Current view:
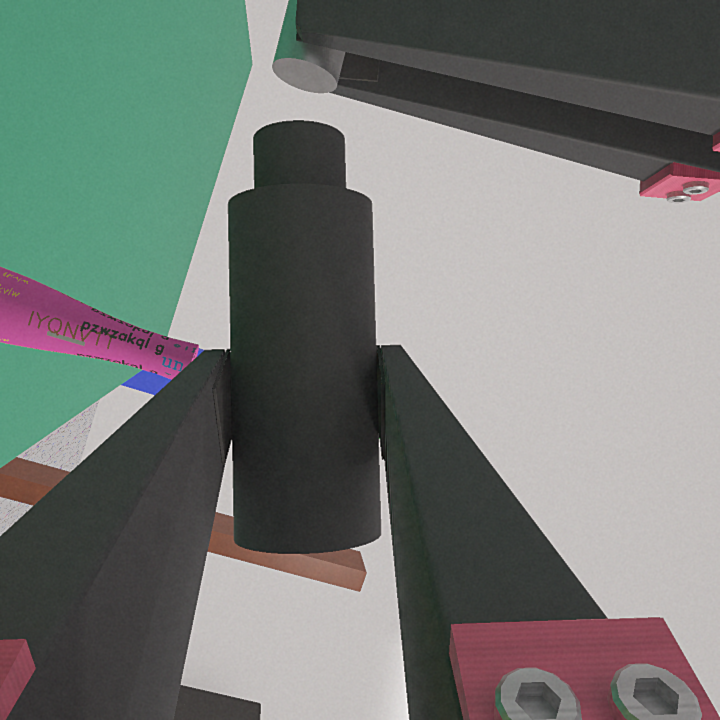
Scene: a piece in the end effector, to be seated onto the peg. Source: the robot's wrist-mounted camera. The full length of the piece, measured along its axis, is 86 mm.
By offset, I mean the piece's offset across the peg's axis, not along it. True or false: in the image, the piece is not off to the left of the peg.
True

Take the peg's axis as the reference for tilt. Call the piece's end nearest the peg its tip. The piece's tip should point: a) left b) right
b

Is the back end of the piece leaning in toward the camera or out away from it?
toward

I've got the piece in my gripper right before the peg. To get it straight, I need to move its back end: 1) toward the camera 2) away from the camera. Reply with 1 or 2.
2
